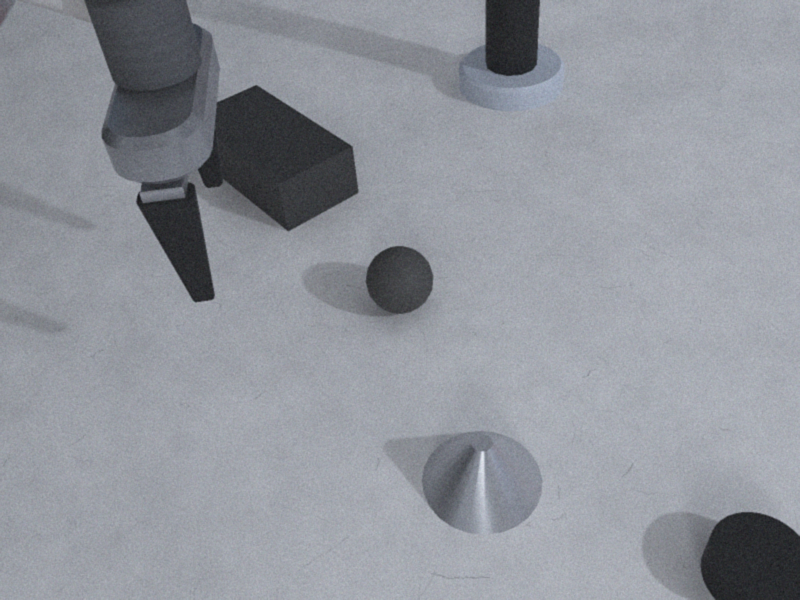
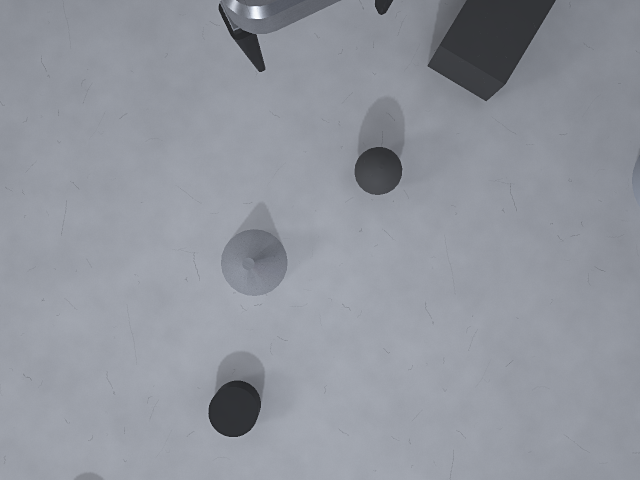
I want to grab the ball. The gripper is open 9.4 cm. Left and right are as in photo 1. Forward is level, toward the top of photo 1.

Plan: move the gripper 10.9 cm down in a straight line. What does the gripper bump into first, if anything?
The table
